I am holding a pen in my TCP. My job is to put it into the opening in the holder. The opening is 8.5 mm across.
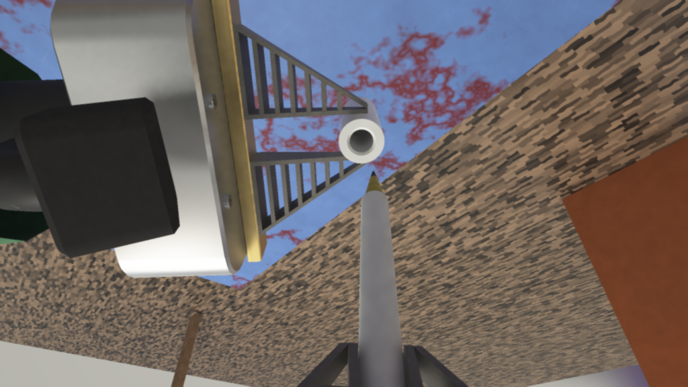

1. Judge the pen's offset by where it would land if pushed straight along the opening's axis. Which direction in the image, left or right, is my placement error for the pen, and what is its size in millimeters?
Right, 2.9 mm
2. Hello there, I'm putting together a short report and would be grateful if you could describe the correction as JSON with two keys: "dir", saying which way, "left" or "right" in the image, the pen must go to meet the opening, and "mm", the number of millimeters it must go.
{"dir": "left", "mm": 2.9}
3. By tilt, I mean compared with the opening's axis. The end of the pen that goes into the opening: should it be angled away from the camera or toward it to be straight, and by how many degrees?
Away from the camera, 9°
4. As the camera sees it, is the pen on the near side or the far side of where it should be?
the far side
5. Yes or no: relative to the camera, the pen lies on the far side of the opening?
Yes
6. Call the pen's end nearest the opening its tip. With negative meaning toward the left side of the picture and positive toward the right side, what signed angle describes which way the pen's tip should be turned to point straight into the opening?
-3°
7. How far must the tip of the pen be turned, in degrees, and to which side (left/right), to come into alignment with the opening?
3 degrees, left
